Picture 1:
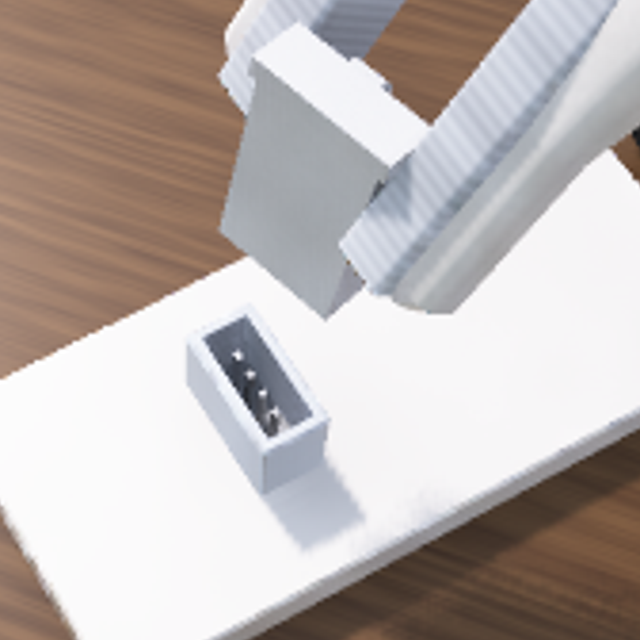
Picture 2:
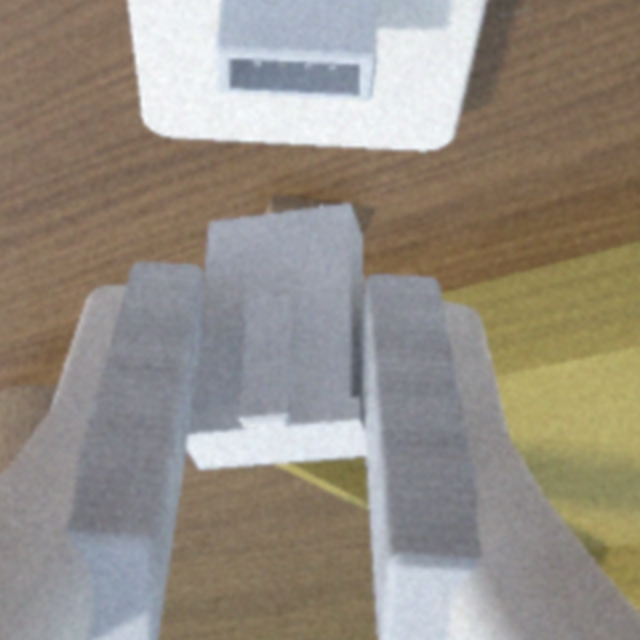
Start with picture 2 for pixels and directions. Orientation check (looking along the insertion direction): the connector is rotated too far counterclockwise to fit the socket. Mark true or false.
True
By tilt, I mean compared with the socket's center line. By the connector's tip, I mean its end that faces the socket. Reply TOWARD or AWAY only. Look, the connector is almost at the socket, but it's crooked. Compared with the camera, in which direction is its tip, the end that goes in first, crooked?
AWAY
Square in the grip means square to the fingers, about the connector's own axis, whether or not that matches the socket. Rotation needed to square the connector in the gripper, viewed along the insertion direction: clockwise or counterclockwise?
Clockwise
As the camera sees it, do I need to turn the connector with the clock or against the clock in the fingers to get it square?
with
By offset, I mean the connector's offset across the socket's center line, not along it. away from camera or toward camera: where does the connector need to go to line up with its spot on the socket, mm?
away from camera, 2.4 mm
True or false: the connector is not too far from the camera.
True
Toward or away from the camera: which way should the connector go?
Away from the camera
